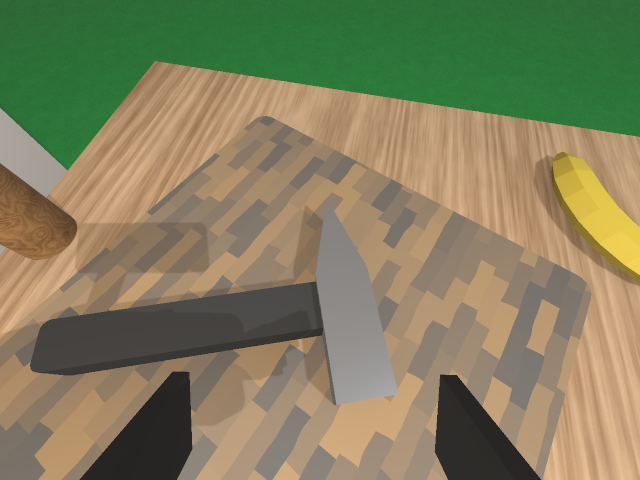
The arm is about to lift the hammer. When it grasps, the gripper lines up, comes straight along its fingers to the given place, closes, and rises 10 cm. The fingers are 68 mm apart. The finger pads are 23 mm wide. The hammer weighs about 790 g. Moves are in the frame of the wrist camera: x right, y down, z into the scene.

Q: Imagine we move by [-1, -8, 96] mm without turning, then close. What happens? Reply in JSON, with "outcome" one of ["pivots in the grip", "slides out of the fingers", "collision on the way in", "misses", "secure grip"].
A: {"outcome": "collision on the way in"}

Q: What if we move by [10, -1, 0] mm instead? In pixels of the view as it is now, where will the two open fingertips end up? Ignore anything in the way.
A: [228, 406] and [471, 408]

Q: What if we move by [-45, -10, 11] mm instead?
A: [63, 356] and [279, 359]

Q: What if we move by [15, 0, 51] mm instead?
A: [273, 345] and [425, 346]
